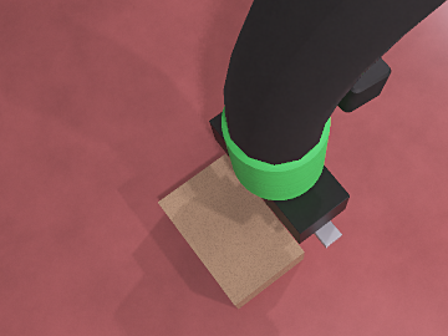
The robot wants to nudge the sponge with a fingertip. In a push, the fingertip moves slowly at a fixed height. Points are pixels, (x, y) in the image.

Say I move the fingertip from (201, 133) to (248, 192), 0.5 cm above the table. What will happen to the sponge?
It slides, and turns clockwise by about 25° (seen from above).
